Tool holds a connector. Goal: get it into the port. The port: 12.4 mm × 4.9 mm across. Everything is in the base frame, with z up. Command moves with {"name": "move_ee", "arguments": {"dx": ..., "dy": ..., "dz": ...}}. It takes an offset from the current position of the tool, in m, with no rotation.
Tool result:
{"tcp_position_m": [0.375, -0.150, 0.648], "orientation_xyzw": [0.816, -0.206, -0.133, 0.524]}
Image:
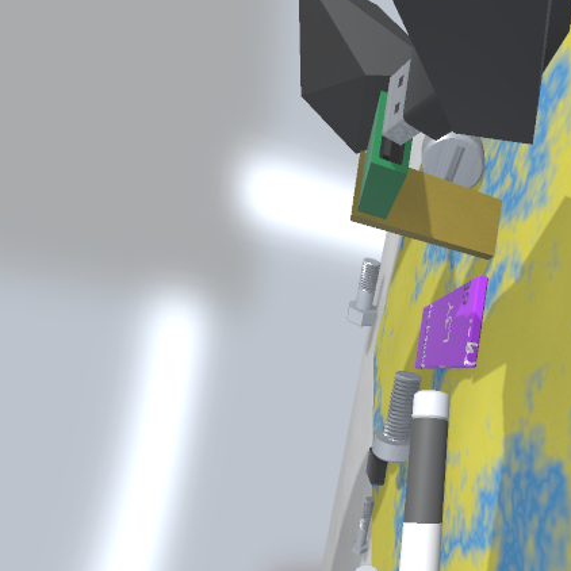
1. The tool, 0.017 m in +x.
{"name": "move_ee", "arguments": {"dx": 0.017, "dy": 0.000, "dz": 0.000}}
